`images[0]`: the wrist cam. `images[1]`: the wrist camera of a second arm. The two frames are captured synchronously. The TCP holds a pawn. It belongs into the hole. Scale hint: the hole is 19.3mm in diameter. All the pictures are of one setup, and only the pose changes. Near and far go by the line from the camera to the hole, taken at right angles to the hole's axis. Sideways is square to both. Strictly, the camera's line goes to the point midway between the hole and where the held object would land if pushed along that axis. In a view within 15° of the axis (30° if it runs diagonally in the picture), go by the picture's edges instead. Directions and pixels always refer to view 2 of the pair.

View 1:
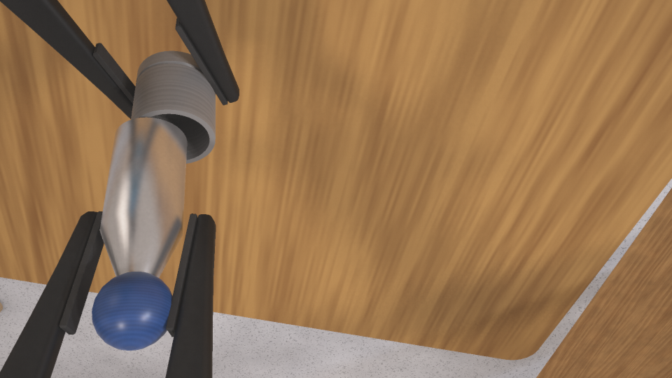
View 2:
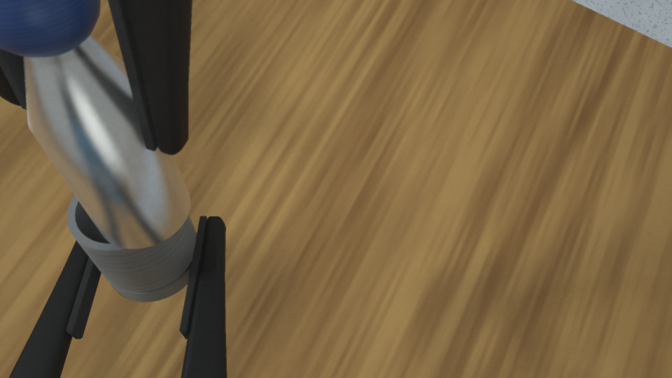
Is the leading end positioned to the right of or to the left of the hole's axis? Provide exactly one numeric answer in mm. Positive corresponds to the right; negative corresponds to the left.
3.0
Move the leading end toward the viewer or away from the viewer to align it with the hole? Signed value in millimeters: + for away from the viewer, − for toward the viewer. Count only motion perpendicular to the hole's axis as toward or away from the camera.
4.7
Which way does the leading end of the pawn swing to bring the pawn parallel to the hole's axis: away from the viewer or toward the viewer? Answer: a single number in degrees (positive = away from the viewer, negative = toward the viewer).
0
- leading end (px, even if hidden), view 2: (145,211)
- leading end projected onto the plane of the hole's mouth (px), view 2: (145,212)
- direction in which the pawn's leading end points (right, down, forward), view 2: [0.01, 0.61, 0.79]

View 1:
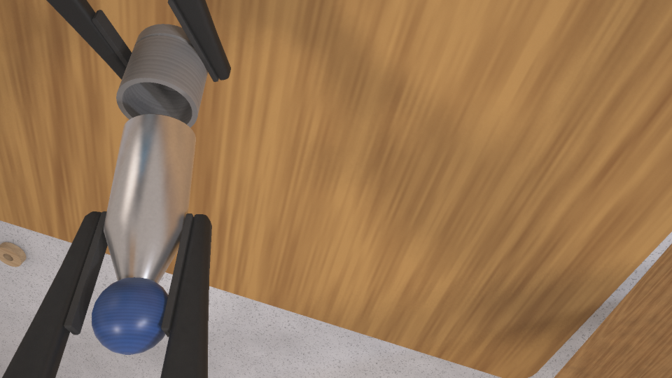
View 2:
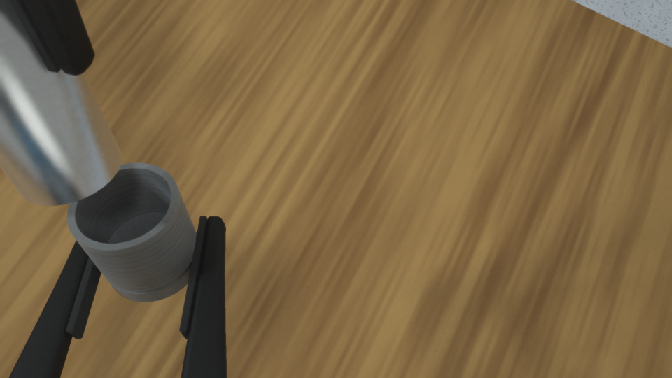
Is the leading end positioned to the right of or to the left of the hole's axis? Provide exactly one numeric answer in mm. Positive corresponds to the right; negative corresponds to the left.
-4.9
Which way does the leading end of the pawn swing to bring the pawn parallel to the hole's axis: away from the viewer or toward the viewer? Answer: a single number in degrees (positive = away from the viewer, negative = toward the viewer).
6
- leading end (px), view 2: (71,170)
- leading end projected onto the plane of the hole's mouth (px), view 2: (97,210)
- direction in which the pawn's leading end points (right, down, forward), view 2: [0.04, 0.69, 0.72]

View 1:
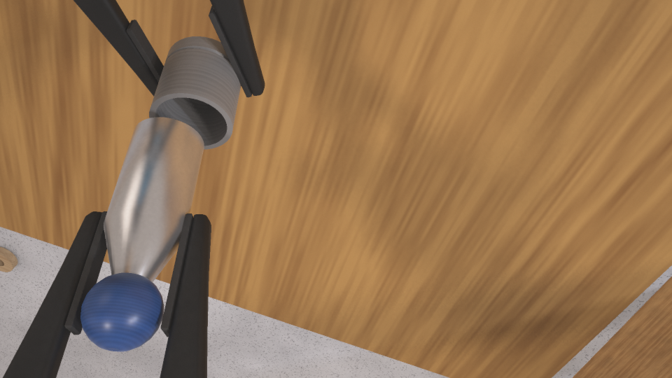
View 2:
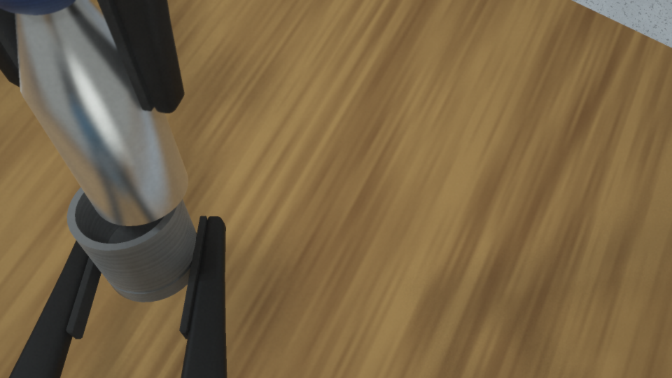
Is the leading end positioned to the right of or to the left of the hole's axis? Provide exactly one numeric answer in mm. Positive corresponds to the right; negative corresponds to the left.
4.4
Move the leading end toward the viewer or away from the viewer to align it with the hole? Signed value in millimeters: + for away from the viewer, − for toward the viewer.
3.0
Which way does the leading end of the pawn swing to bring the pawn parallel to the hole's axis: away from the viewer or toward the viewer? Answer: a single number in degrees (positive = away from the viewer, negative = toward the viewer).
1
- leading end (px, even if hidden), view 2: (142,189)
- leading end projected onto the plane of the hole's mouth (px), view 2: (149,203)
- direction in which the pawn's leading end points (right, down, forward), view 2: [0.01, 0.62, 0.78]

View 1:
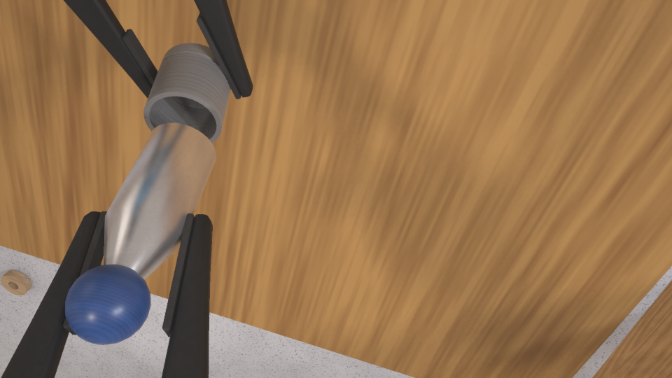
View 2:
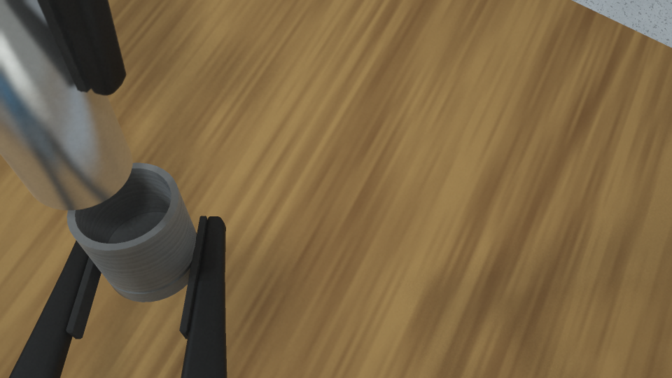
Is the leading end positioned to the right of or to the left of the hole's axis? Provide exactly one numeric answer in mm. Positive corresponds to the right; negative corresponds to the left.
-3.4
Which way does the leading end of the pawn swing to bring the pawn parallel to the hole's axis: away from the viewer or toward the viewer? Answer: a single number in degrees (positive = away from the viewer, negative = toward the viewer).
-7
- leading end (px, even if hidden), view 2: (81,169)
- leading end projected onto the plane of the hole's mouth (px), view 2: (105,207)
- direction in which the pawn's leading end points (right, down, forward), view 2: [-0.08, 0.54, 0.83]

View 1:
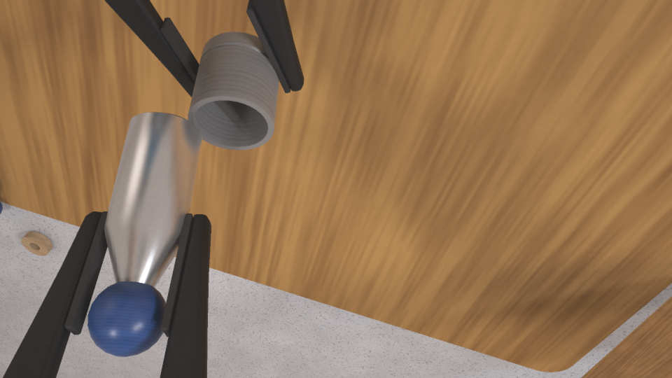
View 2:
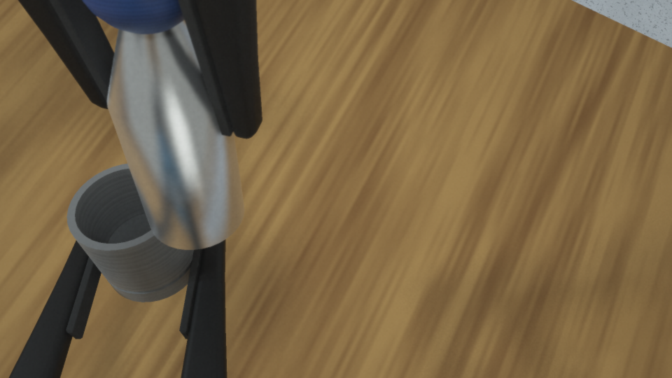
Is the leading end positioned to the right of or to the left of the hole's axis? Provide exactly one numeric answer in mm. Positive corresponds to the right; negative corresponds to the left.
12.0
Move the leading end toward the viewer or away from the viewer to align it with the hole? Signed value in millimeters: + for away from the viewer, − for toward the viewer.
11.9
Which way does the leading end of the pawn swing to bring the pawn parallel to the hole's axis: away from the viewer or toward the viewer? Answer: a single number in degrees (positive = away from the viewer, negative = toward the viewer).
4
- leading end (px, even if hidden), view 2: (198,214)
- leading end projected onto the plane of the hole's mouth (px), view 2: (199,219)
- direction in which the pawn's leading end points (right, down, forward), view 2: [-0.04, 0.70, 0.72]
